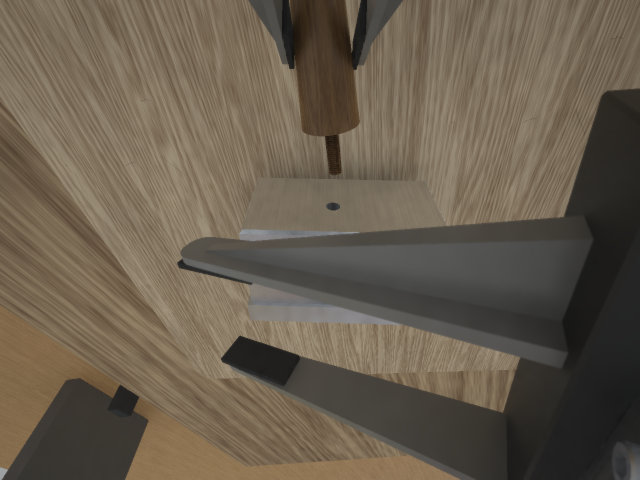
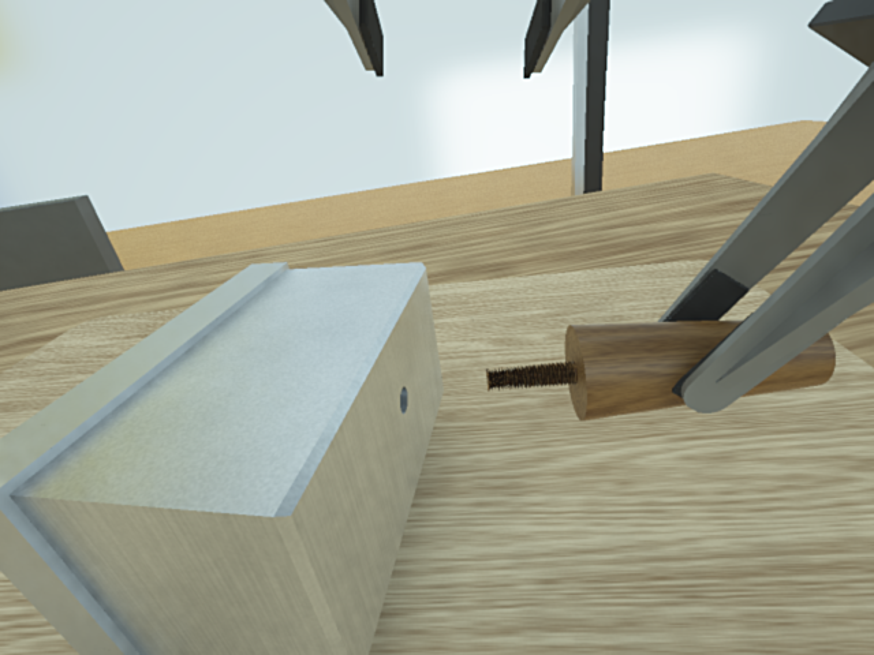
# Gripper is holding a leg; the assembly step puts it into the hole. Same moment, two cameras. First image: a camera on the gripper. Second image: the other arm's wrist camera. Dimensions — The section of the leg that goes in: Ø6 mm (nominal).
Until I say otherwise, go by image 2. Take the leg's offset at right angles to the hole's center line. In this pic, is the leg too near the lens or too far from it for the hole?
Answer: Too near
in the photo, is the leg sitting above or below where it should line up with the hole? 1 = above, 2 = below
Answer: 1
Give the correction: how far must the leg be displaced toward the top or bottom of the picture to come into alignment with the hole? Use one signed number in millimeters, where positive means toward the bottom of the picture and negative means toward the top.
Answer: +5.4 mm
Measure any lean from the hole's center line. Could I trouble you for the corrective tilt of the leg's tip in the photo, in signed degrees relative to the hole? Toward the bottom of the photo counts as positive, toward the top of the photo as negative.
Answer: -5.5°
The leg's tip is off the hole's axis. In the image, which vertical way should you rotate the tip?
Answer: Up
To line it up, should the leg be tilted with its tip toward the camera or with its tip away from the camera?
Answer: Tilt it 6.7° with its tip away from the camera.
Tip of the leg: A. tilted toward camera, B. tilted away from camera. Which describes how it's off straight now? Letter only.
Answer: A
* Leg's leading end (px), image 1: (335, 172)
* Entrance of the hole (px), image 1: (333, 206)
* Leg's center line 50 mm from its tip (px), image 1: (321, 43)
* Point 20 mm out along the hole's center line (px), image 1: (335, 171)
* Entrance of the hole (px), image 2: (404, 400)
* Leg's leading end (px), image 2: (486, 380)
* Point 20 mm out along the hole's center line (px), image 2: (477, 401)
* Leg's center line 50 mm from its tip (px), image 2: (694, 361)
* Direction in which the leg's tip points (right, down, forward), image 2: [-0.99, 0.10, 0.10]
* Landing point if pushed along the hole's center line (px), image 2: (400, 379)
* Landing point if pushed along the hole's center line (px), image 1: (333, 213)
